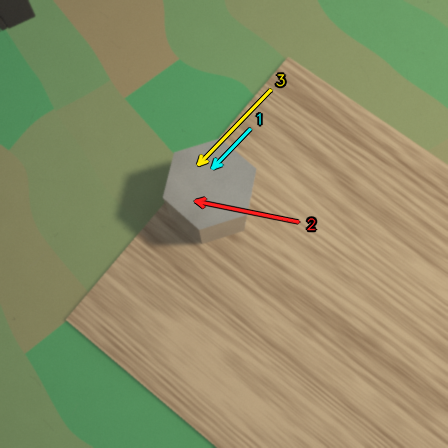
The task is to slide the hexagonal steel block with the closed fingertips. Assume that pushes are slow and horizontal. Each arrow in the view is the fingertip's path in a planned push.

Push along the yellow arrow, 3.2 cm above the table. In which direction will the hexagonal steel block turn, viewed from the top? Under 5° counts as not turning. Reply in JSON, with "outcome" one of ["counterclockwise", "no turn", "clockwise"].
{"outcome": "counterclockwise"}
